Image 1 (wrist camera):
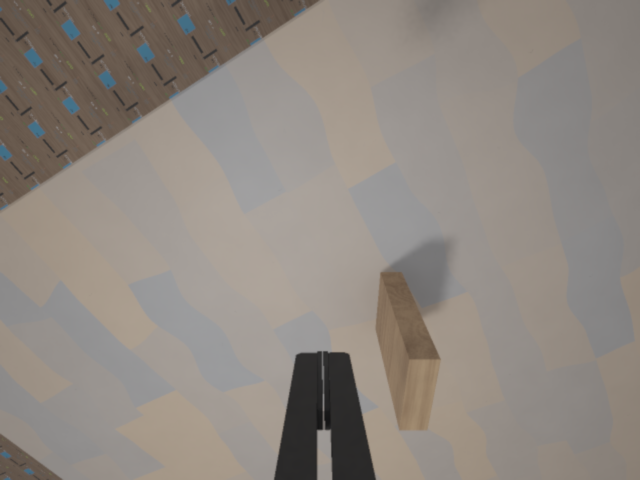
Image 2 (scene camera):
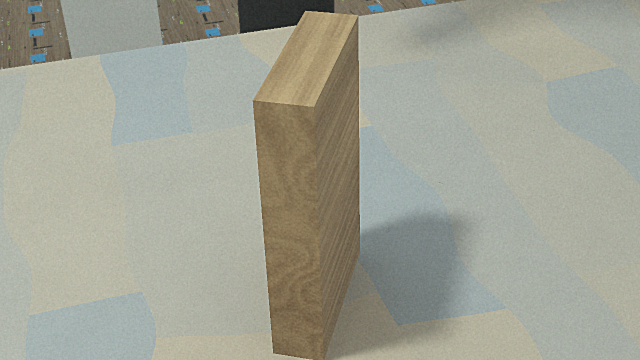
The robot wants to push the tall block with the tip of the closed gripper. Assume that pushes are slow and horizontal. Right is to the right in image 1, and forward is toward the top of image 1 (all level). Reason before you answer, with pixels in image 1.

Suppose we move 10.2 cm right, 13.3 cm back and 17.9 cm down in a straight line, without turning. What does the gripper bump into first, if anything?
Path of the gripper's tip: (322, 360) to (432, 330)
Height above the table: 21.5 cm to 3.6 cm
After 16.2 cm, a finger hits the tall block at (411, 359).
Answer: The tall block
